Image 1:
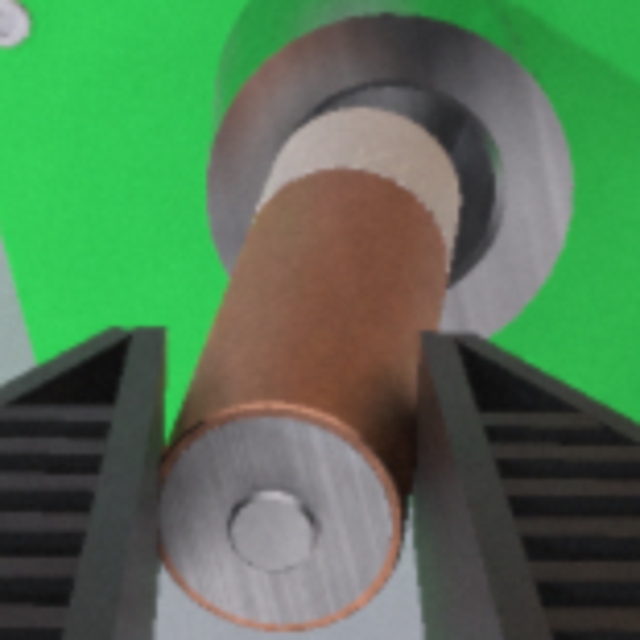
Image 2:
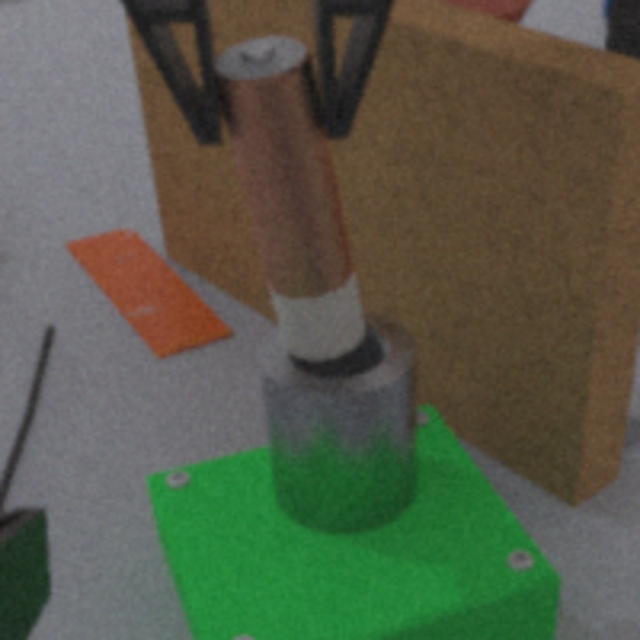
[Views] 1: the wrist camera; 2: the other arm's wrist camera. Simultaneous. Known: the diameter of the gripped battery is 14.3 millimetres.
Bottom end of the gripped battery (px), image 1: x=364, y=196
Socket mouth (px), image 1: x=390, y=193
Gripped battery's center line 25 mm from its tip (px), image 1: x=326, y=335
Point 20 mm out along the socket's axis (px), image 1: x=404, y=273
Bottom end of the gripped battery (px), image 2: x=325, y=335
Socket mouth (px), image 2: x=338, y=349
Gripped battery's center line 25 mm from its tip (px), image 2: x=296, y=211
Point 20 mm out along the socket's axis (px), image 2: x=332, y=246
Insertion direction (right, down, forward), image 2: [-0.01, 0.78, 0.62]
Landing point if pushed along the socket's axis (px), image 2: x=326, y=349
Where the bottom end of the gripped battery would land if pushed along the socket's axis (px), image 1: x=363, y=186

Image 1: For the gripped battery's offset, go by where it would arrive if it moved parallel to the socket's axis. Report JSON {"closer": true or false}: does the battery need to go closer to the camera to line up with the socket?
{"closer": false}

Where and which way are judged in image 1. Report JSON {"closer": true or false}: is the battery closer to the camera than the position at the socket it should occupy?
{"closer": true}

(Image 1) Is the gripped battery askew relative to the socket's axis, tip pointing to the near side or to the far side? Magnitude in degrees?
4 degrees to the near side

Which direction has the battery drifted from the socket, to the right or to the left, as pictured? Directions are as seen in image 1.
It has drifted to the left.

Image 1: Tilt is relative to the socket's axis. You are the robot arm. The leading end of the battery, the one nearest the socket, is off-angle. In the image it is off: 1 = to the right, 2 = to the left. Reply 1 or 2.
1

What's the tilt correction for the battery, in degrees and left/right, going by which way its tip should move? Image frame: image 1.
9° left

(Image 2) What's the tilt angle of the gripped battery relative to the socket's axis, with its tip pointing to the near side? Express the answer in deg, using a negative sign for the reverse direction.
-6
